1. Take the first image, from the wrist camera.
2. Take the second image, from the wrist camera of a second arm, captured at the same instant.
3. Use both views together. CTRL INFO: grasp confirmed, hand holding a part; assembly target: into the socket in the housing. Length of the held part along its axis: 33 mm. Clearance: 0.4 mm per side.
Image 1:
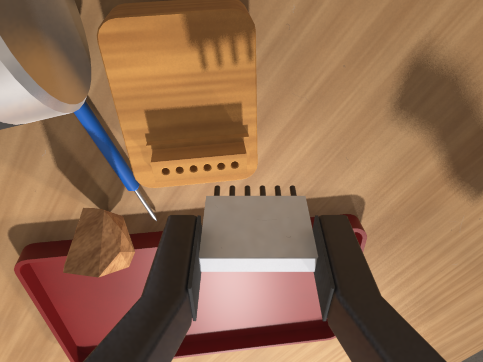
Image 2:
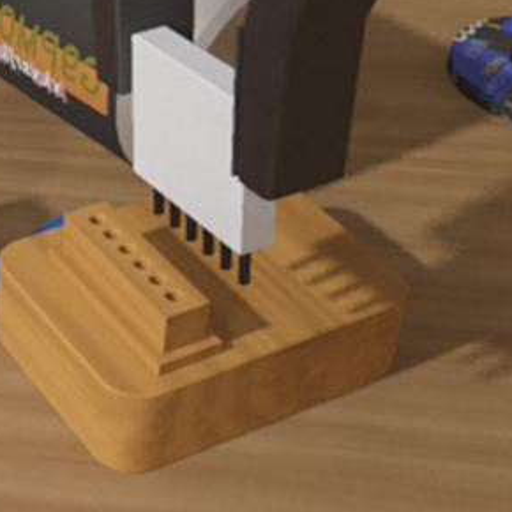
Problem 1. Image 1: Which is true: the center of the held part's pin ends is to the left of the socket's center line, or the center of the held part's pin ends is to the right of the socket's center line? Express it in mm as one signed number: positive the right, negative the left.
18

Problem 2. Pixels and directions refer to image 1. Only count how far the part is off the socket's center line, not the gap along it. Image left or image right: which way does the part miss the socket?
Image right

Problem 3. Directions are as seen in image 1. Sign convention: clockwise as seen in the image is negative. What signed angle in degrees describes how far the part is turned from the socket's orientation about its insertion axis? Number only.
-2

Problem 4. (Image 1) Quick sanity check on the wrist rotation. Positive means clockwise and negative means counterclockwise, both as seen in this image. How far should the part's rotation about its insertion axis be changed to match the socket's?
-2°

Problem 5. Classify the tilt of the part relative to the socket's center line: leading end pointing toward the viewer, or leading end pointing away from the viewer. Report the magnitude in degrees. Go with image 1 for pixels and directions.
1° toward

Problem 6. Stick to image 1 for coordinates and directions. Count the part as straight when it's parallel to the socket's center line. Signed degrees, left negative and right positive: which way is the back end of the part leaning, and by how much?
-6°
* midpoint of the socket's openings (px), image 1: [200, 168]
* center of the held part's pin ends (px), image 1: [254, 187]
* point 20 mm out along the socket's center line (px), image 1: [201, 203]
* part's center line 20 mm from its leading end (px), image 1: [256, 230]
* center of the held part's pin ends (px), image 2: [199, 246]
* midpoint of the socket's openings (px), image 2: [134, 256]
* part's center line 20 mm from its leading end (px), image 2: [201, 138]
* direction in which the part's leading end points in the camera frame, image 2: [0.07, 0.83, 0.55]
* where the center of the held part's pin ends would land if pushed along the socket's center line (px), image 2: [191, 313]
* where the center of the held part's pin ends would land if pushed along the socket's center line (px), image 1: [249, 163]

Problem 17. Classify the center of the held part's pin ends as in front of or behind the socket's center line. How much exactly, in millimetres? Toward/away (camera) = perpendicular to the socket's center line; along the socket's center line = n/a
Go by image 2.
15 mm in front

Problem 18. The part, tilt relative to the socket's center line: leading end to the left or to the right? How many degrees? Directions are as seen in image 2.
5° right

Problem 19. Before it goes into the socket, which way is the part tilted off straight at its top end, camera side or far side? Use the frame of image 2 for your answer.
Far side

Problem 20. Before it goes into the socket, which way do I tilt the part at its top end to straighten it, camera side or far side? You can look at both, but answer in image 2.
Camera side
